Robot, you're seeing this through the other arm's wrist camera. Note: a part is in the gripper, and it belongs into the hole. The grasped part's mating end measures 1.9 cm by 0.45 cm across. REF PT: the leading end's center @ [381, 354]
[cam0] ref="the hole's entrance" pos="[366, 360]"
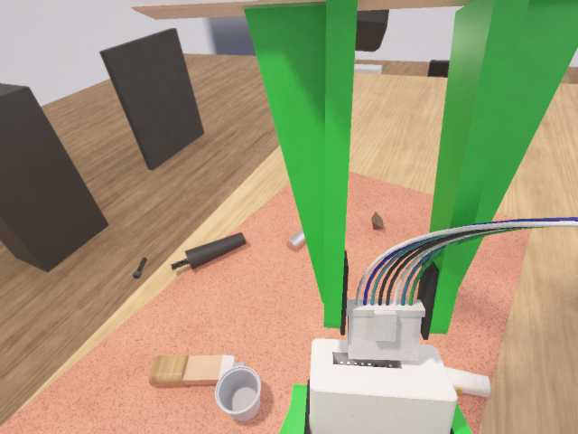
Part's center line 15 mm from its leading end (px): [383, 310]
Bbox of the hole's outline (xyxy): [332, 351, 402, 368]
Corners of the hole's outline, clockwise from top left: [332, 351], [398, 355], [402, 368], [332, 364]
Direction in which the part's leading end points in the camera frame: [0.06, 0.94, 0.33]
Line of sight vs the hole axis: 47°
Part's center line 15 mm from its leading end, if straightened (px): [386, 311]
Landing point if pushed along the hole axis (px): [381, 359]

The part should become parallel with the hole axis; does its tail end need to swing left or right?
Right

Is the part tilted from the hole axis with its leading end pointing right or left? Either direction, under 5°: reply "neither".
neither

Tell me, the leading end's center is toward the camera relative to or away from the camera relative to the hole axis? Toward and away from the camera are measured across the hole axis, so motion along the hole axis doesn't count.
Away

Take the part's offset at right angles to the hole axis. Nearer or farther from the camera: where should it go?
nearer
